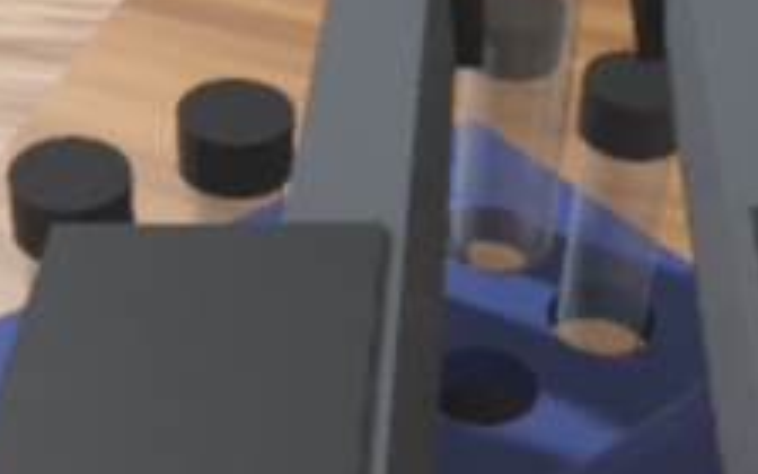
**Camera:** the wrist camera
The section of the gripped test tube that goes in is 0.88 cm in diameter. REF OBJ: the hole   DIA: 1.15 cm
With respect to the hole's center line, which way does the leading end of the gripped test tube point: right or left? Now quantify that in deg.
right, 0.3°

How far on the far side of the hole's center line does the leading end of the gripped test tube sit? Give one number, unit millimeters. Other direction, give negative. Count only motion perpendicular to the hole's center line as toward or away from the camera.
1.8
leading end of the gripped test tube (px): (500, 265)
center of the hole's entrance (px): (481, 385)
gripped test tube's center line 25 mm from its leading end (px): (524, 40)
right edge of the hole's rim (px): (539, 392)
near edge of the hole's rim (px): (476, 425)
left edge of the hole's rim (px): (422, 379)
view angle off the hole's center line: 47.1°
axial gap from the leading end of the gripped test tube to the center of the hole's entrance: 14.0 mm
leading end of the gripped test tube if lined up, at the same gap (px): (492, 276)
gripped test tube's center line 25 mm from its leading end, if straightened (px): (526, 37)
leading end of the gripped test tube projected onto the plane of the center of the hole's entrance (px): (488, 374)
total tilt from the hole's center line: 1.1°
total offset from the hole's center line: 1.9 mm
